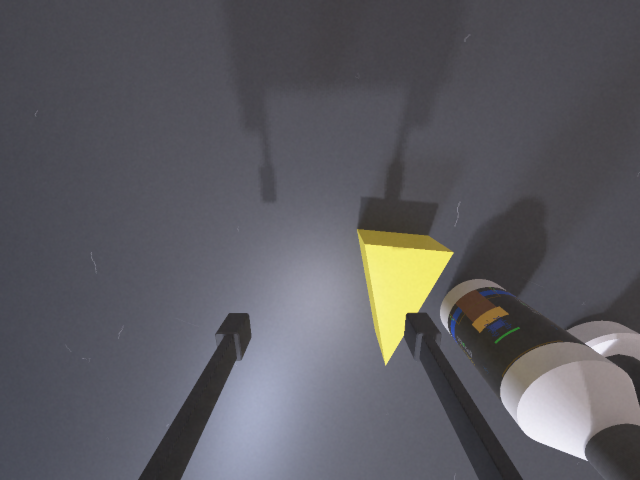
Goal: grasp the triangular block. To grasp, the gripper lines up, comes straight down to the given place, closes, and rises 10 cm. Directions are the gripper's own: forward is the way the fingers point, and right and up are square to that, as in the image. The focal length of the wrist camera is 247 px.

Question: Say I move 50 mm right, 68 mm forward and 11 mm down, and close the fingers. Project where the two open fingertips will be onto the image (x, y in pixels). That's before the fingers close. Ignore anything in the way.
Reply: (340, 284) and (441, 283)

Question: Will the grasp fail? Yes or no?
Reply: No

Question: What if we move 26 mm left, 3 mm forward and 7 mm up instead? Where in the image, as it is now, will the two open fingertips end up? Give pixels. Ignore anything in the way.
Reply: (201, 311) and (352, 310)

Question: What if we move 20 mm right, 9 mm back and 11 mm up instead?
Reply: (286, 317) and (457, 316)
